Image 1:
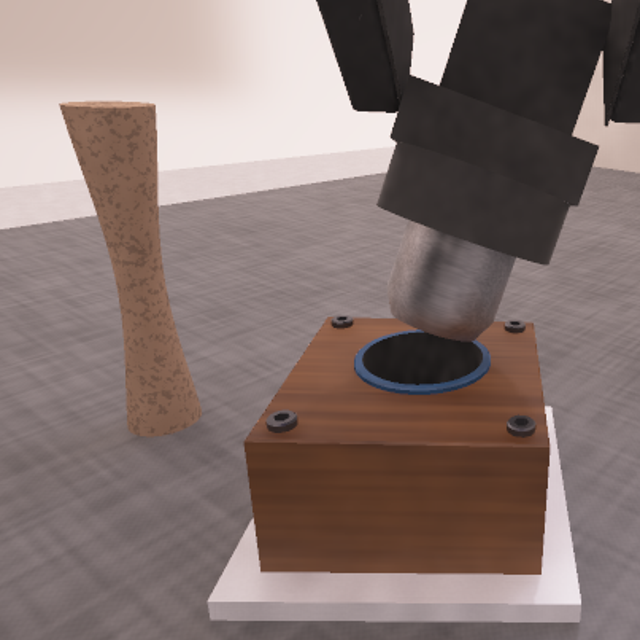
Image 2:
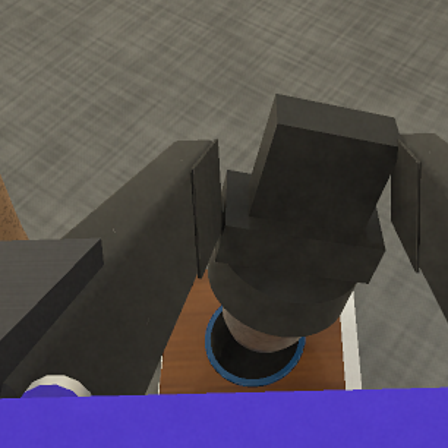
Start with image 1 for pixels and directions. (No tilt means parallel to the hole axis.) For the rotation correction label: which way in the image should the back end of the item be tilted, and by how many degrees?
Left, 18.7°
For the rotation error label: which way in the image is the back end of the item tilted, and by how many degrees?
Right, 18.7°
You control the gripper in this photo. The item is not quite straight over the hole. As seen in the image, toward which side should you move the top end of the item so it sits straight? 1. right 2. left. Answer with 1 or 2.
2
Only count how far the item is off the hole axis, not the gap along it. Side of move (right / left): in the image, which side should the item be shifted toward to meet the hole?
Left
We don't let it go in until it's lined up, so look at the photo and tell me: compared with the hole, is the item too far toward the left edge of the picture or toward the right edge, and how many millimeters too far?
Toward the right edge, 2.5 mm
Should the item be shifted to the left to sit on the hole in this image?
Yes
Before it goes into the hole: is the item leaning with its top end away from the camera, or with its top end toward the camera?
away
